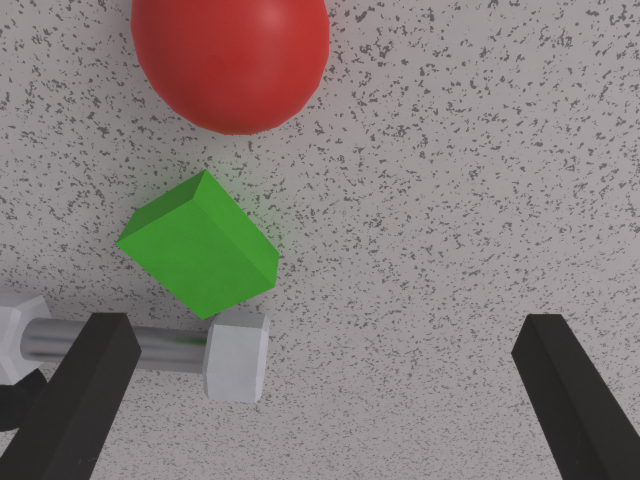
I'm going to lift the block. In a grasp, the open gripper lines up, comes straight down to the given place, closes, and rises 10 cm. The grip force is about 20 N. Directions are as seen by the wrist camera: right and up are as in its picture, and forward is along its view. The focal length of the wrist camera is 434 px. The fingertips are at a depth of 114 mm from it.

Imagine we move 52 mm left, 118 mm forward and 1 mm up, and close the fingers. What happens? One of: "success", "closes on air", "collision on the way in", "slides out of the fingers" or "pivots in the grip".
slides out of the fingers

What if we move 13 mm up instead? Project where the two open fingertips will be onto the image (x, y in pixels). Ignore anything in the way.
[134, 285] and [518, 286]
